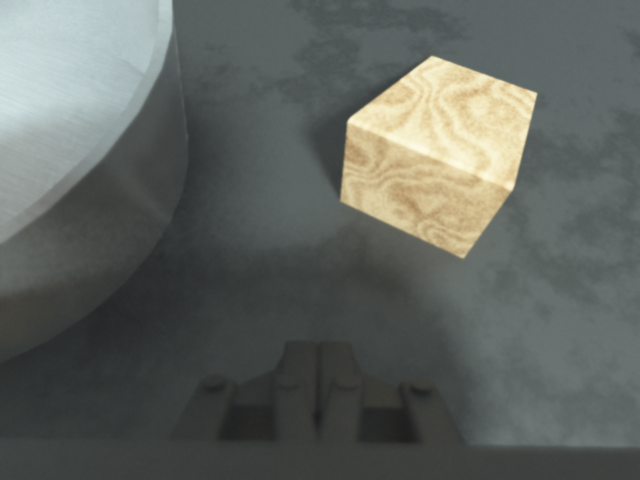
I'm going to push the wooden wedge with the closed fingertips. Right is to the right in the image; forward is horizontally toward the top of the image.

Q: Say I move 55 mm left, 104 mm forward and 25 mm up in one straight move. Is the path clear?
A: No

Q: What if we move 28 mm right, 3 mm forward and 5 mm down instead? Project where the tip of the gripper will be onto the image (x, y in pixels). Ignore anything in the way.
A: [420, 364]

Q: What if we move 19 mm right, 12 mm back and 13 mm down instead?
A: [386, 425]
